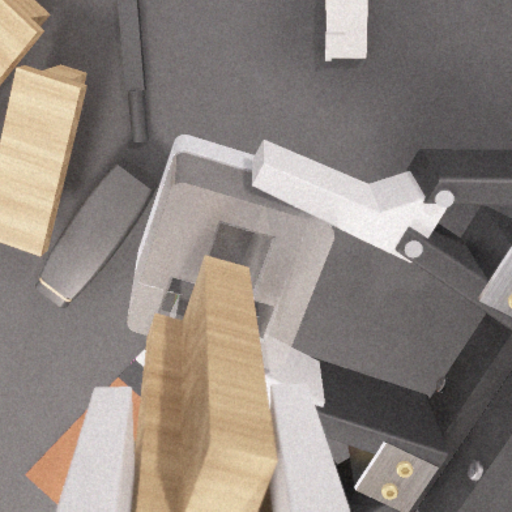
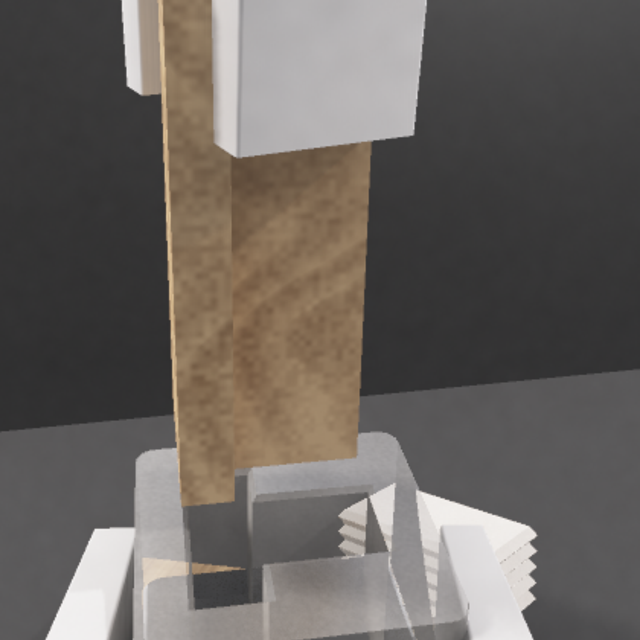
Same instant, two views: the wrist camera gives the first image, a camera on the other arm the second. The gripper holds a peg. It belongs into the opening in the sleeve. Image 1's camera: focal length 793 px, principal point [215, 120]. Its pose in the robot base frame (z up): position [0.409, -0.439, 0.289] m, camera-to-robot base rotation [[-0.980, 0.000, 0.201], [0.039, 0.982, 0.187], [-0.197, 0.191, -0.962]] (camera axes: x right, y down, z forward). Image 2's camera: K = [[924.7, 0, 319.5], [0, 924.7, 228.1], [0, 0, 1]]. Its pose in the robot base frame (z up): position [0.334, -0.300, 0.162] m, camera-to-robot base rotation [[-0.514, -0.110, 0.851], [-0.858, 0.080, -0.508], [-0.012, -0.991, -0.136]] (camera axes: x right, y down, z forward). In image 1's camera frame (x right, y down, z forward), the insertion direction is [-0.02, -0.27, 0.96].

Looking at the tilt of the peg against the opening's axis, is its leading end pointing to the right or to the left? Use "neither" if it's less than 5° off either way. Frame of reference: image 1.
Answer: neither
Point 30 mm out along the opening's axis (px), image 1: [234, 343]
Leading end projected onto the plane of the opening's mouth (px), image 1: [210, 284]
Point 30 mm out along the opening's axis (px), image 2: [288, 342]
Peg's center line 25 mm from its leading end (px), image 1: [213, 365]
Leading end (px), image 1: [211, 306]
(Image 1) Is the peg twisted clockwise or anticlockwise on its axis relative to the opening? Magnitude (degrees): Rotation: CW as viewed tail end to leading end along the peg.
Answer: 1° anticlockwise
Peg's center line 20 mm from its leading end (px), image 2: [264, 319]
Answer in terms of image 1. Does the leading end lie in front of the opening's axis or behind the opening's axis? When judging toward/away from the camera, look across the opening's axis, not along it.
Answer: Behind
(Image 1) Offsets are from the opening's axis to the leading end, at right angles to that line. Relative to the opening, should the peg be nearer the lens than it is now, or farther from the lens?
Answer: Nearer
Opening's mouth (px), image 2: [285, 525]
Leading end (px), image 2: [264, 443]
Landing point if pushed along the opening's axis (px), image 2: [264, 508]
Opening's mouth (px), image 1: [229, 279]
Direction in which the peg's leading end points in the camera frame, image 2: [-0.02, 0.93, 0.36]
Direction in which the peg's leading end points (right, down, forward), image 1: [-0.03, -0.27, 0.96]
